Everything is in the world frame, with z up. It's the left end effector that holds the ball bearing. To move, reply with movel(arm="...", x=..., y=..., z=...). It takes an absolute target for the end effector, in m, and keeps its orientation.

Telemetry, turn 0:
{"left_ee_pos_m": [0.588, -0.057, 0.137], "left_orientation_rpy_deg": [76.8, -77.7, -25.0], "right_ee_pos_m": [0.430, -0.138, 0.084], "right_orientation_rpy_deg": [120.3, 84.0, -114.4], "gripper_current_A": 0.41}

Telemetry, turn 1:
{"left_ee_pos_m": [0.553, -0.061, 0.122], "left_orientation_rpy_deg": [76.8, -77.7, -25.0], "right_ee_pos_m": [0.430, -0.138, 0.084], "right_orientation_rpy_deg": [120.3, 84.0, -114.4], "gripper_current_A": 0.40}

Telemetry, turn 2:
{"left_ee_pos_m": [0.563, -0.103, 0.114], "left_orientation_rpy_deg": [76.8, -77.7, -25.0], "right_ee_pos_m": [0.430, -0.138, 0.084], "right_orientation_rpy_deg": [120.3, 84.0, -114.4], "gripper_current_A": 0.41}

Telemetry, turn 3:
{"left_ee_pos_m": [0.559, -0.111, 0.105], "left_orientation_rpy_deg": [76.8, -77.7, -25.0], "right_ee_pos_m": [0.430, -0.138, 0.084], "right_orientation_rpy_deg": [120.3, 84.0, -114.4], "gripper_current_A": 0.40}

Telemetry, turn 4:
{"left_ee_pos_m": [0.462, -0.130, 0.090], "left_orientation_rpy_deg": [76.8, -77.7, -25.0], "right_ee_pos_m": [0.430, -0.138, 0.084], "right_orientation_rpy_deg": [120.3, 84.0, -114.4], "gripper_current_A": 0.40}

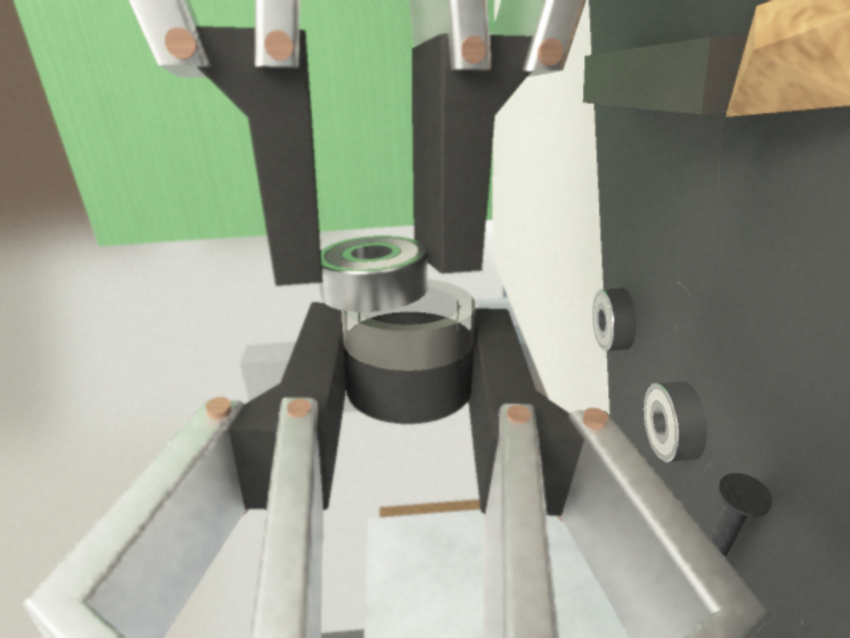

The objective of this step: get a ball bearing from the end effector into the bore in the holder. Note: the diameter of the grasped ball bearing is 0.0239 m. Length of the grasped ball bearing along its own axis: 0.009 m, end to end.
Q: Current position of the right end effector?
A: [0.430, -0.138, 0.084]
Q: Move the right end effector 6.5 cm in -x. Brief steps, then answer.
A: Now at [0.430, -0.138, 0.084]
Move by [-0.065, 0.000, 0.000]
x: 0.430 - 0.065 = 0.365
y: -0.138 + 0.000 = -0.138
z: 0.084 + 0.000 = 0.084
=> movel(arm="right", x=0.365, y=-0.138, z=0.084)
